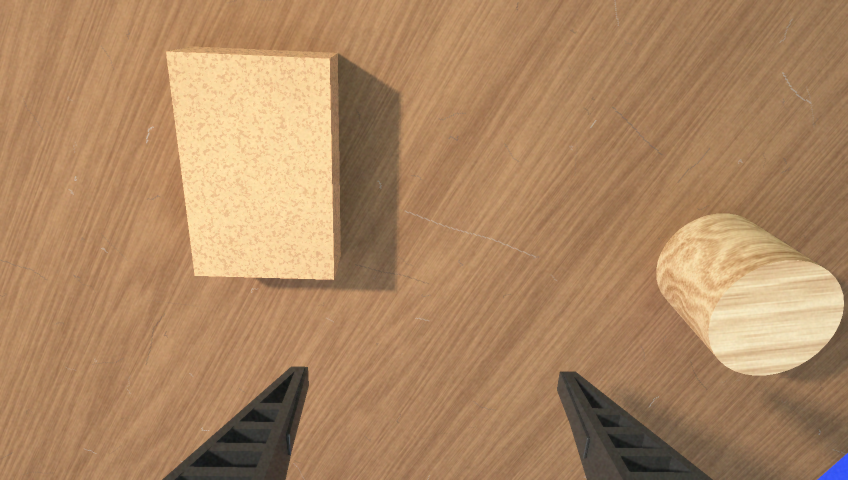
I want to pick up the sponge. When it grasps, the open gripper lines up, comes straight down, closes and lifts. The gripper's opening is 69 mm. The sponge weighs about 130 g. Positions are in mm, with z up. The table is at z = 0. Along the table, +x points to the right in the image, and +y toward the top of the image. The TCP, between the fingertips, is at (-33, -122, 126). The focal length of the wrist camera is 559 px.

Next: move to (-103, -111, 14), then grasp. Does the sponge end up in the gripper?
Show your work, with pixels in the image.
Open fingertips: (190, 204) and (345, 208)
Their height above the table: 14 mm
Way in: clear.
The fingers overlap it by 13 mm from their tips.
Width at the pads: 61 mm
Once gripped, the pads press on it head-on.
Weight: about 130 g
Center of mass: (264, 166), 18 mm horizontally from the middle of where it's gripped
The pads can hold that.
Answer: Yes.
